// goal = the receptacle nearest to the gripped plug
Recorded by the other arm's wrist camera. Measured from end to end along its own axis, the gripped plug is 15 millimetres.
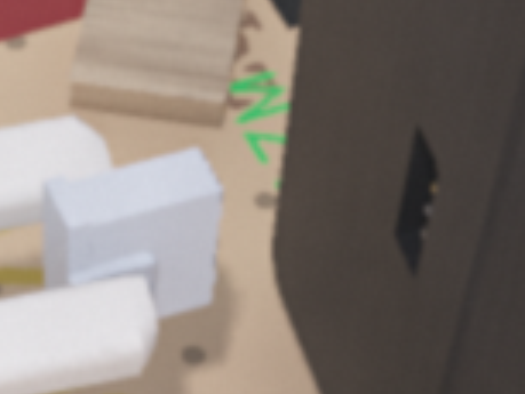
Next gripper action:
Tilt the gripped plug's tail end 4° up in the image and 5° farther from the camera, pivoting on its leading end. Move the gripped plug 2 mm down in the image and 2 mm closer to the camera. Then slide it straight in.

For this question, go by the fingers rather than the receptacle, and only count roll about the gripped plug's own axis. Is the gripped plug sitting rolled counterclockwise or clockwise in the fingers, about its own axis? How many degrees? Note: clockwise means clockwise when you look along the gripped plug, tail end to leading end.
13° counterclockwise

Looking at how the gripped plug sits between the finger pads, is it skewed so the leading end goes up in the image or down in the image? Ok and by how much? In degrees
7° up

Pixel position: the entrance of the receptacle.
(416, 203)

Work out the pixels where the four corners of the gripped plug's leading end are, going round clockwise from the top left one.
(200, 146), (225, 189), (212, 302), (190, 261)

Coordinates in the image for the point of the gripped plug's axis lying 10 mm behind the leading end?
(105, 254)

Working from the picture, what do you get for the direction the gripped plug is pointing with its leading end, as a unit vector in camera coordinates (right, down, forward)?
[0.92, -0.30, 0.26]

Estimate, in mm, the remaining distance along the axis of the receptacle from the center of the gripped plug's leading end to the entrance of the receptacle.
20 mm

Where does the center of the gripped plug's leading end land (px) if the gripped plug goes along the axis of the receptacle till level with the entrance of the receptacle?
(406, 186)

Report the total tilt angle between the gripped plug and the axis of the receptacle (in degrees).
6
